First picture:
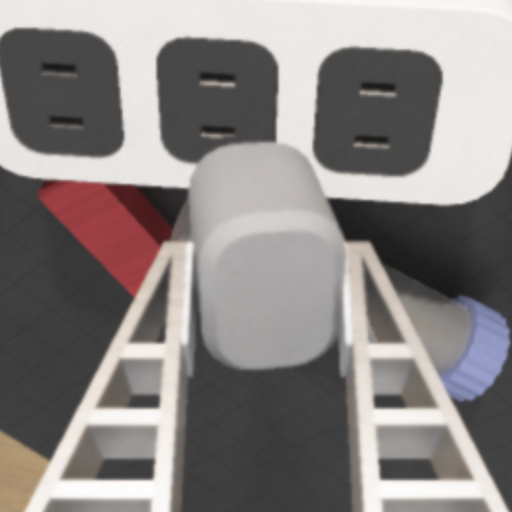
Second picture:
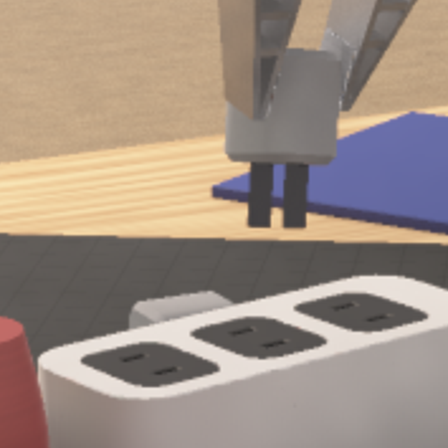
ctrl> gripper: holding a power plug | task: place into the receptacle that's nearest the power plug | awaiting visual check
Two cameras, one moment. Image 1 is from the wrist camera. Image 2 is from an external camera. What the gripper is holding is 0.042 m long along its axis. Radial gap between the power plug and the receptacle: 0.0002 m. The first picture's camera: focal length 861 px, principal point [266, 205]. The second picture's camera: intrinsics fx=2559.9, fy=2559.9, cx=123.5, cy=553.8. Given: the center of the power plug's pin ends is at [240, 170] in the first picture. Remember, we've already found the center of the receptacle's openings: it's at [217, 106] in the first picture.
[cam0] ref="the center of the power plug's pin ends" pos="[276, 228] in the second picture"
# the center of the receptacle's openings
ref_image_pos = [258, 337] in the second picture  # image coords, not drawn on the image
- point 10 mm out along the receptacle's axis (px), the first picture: [211, 132]
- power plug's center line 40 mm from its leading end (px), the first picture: [273, 295]
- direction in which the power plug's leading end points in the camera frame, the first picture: [-0.14, -0.47, 0.87]
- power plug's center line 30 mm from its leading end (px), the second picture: [282, 101]
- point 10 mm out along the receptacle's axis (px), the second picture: [258, 297]
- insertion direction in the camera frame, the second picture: [0.02, 0.93, 0.38]
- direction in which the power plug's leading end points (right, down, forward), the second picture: [-0.05, 0.99, 0.12]
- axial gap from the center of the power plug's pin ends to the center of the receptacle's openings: 25.1 mm
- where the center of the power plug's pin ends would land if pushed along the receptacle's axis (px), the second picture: [275, 329]
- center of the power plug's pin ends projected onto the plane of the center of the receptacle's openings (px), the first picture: [252, 98]

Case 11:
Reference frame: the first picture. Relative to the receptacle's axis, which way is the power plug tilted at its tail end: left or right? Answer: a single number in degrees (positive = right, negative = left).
10

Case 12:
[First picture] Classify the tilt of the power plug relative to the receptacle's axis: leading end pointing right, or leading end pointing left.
left

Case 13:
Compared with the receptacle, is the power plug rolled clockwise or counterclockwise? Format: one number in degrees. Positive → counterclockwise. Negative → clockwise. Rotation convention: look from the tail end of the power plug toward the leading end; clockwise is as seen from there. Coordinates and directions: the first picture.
1

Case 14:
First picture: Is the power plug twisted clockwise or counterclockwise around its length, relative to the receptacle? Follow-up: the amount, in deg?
counterclockwise, 1°

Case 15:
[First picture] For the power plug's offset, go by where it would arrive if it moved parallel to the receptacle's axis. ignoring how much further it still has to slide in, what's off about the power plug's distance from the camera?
it's too close

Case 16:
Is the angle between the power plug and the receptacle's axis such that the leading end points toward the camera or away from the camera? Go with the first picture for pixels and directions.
away

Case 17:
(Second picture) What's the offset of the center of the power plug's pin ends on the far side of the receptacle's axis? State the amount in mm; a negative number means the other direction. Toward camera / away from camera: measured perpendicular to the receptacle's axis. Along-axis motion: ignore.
6.3

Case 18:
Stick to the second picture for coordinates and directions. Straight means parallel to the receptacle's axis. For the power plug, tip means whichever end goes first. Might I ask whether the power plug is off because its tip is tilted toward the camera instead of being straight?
Yes

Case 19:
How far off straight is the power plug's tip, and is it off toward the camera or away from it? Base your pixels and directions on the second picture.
15°, toward the camera
